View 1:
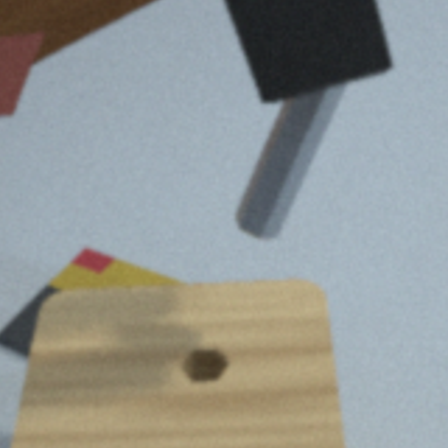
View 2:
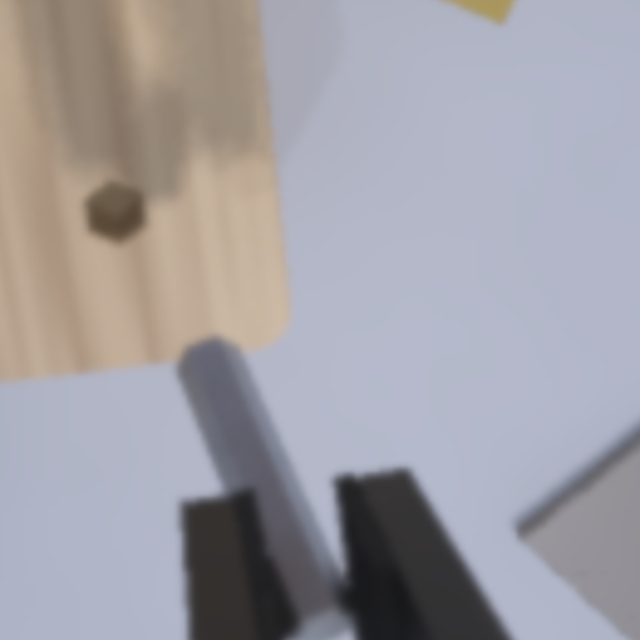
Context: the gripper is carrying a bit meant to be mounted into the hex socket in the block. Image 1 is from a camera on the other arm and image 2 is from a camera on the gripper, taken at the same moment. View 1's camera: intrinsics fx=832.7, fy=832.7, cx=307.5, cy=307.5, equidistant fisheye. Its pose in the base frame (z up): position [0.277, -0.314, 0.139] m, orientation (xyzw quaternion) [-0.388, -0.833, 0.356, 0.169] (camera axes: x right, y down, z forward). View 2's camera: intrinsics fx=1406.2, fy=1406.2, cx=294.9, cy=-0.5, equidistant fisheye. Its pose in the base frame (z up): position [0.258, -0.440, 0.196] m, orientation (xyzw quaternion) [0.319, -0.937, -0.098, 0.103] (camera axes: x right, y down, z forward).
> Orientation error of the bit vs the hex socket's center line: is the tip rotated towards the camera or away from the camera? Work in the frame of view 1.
Towards
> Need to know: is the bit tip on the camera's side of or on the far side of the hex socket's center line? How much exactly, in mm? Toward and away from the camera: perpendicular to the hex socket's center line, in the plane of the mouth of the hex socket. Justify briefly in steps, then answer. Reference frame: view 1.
View 1: tip at (254, 229), hex socket at (203, 363)
View 2: tip at (205, 354), hex socket at (115, 212)
Let g be the gap along the axis, d the offset away from view 1's camera, and s the offset to the right in view 1
s ≈ 10.0 mm
In view 1 it looks 19.9 mm out along the axis: 0.68 g + 0.73 d - 0.04 s = 19.9
In view 2 it looks 9.6 mm across the axis (right is positive): 0.99 d + 0.17 s = 9.6
Solving: g = 21.3 mm, d = 8.0 mm
Answer: 8.0 mm to the far side
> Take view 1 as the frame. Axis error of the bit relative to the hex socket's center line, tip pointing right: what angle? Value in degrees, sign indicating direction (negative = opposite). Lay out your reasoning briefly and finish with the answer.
Tip at (254, 229)
20 mm back along its center line: (304, 115)
If it were straight, that would be at (250, 118)
The difference has a component of 57.0 px right
At about 6.9 px/mm, that's 57.0 / 6.9 = 8.3 mm
Its tail end leans asin(8.3 / 20) = 25° that way, so its tip points left
Answer: -25
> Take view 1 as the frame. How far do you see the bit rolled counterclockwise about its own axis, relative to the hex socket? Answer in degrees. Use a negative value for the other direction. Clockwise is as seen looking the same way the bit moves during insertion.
-22
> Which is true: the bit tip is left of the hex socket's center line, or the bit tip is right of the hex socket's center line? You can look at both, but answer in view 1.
Right
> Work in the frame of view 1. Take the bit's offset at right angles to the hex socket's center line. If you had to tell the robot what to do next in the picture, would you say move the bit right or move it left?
I'd say move it left.
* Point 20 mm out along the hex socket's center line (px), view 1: (193, 273)
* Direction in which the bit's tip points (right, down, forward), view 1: [-0.39, 0.80, 0.45]
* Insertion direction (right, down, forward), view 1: [-0.01, 0.72, 0.69]
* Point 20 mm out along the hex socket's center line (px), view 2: (117, 284)
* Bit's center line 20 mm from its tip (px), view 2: (267, 499)
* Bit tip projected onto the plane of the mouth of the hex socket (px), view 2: (193, 273)
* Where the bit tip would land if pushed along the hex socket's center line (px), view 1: (259, 325)
